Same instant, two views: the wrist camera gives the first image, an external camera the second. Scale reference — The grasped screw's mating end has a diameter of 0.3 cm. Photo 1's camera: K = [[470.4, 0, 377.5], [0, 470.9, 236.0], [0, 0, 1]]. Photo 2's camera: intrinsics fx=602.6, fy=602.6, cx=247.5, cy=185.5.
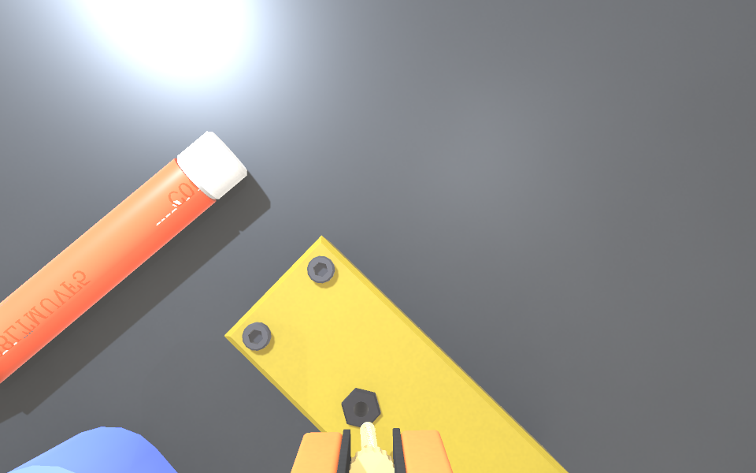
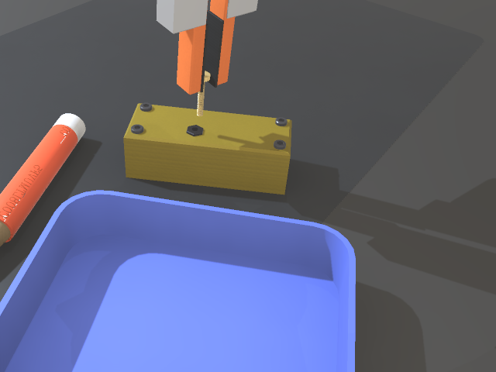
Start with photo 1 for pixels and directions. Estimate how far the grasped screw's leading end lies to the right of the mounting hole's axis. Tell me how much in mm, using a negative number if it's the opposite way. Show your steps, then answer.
Leading end at (367, 429), mounting hole at (360, 409)
Gap along the axis ≈ 8.5 mm
Pushed straight in, it lands at (368, 416)
Its miss has a component of 7.5 px to the right
Scale that way ≈ 4.63 px/mm
Offset = 7.5 / 4.63 = 1.6 mm
=> 1.6
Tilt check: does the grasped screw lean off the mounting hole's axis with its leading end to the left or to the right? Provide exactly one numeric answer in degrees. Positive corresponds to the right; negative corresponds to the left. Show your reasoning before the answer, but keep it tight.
Leading end at (367, 429)
10 mm back along its center line: (369, 447)
If it were straight, that would be at (367, 447)
The difference has a component of 2.3 px to the right
At about 5.66 px/mm, that's 2.3 / 5.66 = 0.4 mm
Its back end leans asin(0.4 / 10) = 2° that way, so its leading end points to the left
=> -2
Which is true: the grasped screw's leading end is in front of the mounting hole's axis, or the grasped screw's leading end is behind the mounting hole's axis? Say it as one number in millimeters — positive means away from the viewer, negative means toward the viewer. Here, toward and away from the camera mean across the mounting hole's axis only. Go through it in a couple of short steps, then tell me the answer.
Photo 1: leading end at (367, 429), mounting hole at (360, 409)
Photo 2: leading end at (199, 114), mounting hole at (195, 129)
Let g be the gap along the axis, d the offset away from photo 1's camera, and s the offset to the right in photo 1
s ≈ 1.6 mm
In photo 1 it looks 3.6 mm out along the axis: 0.27 g + 0.96 d - 0.03 s = 3.6
In photo 2 it looks 6.9 mm out along the axis: 0.83 g - 0.47 d + 0.31 s = 6.9
Solving: g = 8.5 mm, d = 1.4 mm
=> 1.4
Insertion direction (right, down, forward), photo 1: [-0.01, 0.08, 1.00]
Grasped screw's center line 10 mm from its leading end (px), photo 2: (201, 96)
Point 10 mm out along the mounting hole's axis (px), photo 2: (195, 111)
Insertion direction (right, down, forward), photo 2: [-0.08, 0.77, 0.63]
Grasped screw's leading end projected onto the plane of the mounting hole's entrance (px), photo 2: (199, 129)
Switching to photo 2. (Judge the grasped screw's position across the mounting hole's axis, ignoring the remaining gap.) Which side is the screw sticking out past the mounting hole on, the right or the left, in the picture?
right
